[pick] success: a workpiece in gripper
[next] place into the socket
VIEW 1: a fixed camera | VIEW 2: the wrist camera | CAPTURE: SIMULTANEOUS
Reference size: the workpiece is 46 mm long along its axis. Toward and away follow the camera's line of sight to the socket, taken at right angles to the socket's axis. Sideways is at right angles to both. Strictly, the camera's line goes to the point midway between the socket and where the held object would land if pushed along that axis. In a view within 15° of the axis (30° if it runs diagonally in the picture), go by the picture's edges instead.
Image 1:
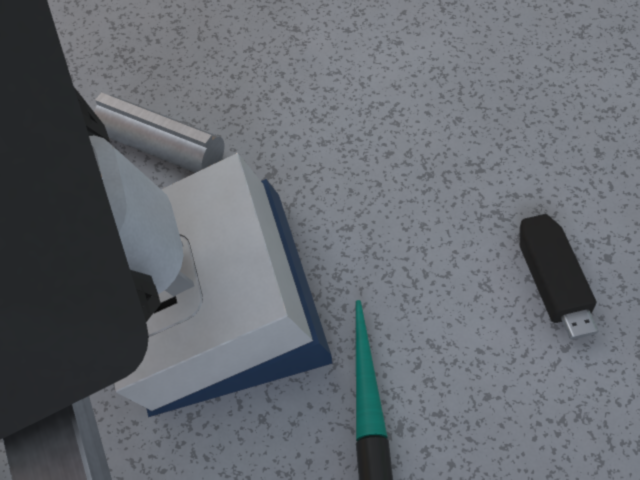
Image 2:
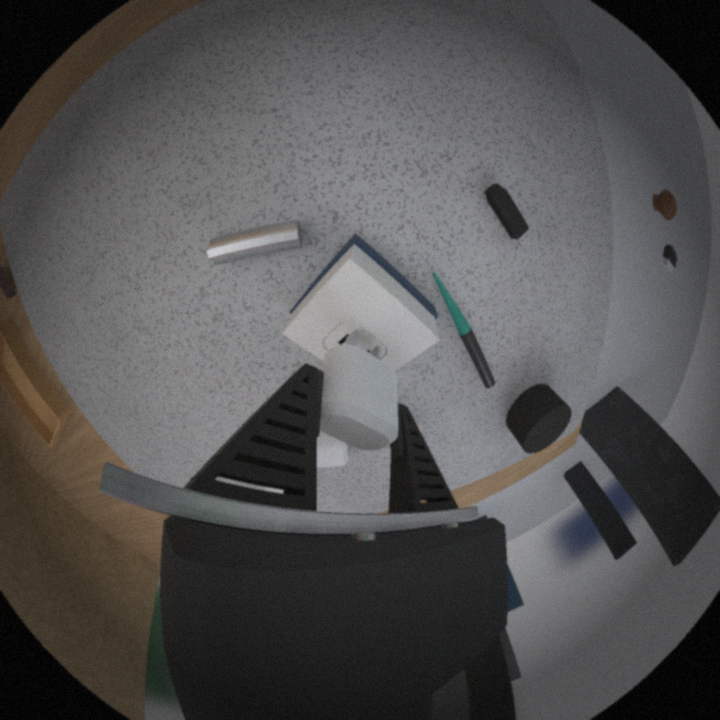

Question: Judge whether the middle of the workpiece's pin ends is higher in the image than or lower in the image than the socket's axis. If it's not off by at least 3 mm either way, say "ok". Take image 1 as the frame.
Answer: Higher
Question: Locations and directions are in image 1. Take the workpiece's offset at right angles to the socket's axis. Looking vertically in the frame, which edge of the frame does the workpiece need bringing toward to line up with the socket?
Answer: The bottom edge
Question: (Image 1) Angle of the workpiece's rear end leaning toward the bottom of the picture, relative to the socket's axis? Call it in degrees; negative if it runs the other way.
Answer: 2
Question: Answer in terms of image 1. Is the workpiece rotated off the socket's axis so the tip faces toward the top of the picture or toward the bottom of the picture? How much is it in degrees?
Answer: 2° up
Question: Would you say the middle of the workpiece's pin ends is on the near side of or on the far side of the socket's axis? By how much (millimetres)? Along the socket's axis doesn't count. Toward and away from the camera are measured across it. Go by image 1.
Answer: 3 mm to the near side
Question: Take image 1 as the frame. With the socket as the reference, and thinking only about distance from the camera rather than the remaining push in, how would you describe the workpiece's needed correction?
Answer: Further from the camera
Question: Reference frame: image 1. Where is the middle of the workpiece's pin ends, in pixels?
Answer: (178, 269)
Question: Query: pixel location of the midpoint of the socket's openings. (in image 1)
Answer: (160, 284)
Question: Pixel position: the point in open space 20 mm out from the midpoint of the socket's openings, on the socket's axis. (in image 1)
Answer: (120, 253)
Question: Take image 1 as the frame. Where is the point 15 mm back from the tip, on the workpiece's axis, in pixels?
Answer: (149, 246)
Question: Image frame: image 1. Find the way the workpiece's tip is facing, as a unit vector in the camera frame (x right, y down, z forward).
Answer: [0.35, 0.40, 0.85]
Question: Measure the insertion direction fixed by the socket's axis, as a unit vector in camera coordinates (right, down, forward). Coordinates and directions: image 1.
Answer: [0.34, 0.43, 0.84]
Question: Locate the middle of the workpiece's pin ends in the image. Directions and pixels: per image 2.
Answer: (363, 341)
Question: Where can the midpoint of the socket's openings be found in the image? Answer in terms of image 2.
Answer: (354, 347)
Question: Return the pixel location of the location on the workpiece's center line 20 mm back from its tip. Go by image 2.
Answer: (360, 375)
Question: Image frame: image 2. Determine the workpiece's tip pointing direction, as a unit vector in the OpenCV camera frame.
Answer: [0.08, -0.69, 0.72]
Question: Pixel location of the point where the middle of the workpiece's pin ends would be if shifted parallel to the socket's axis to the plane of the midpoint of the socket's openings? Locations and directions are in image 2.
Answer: (364, 338)
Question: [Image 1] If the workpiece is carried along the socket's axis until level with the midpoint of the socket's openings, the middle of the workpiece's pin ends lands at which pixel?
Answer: (182, 272)
